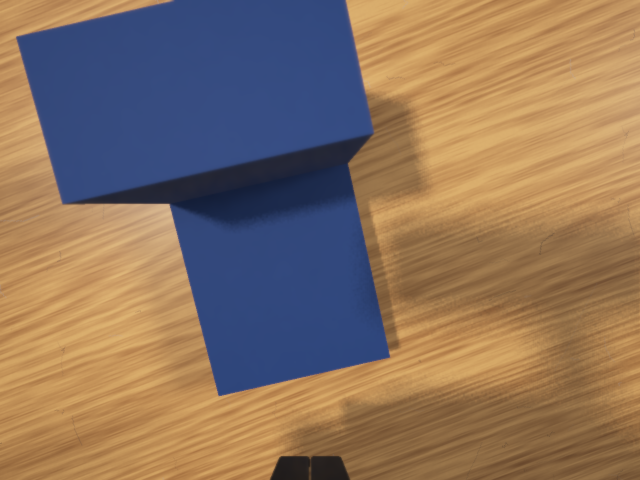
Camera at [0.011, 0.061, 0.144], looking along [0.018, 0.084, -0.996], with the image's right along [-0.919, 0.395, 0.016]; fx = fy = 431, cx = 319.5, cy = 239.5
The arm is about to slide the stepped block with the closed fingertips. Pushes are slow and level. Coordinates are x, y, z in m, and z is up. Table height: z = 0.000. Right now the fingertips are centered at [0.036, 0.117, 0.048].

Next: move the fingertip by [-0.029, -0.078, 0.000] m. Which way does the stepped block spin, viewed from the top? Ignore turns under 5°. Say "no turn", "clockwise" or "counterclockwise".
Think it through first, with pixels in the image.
The push goes from [310, 467] to [288, 103].
In the image, it goes mostly up.
The center of mass is at [254, 185]. Projected to the push's height, it's at [241, 181].
The push's line passes right of the center of mass.
Pushing up, right of the center of mass, turns it counterclockwise.
Answer: counterclockwise

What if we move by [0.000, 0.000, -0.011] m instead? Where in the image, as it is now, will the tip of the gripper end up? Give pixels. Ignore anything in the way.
[310, 442]

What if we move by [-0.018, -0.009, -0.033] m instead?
[353, 355]

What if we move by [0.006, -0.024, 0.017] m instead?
[229, 426]

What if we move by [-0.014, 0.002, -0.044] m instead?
[352, 376]
